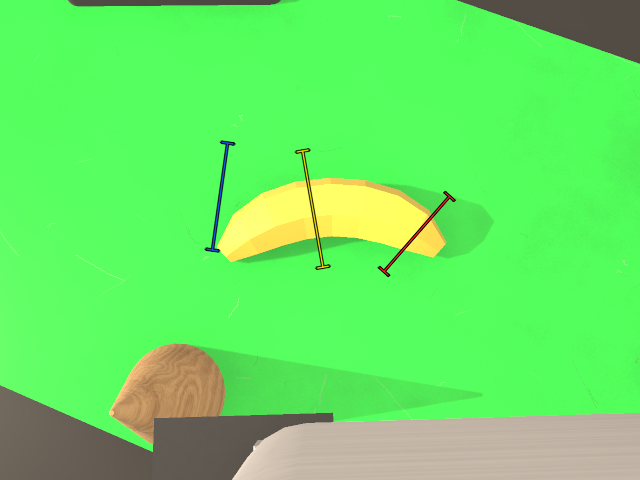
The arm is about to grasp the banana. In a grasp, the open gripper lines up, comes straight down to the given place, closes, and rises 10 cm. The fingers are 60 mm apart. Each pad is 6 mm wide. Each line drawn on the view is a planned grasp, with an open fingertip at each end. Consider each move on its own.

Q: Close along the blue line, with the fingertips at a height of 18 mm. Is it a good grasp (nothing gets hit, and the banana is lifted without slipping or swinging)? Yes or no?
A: No

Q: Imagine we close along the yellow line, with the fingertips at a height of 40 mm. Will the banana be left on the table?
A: Yes
